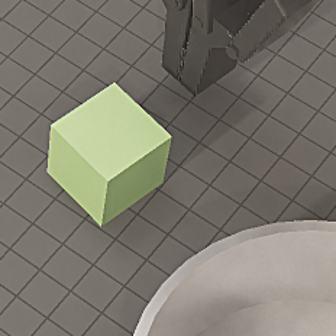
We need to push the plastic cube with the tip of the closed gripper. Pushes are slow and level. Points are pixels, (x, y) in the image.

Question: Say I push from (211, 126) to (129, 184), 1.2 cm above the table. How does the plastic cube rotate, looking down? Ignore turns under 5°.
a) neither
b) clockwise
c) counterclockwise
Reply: b
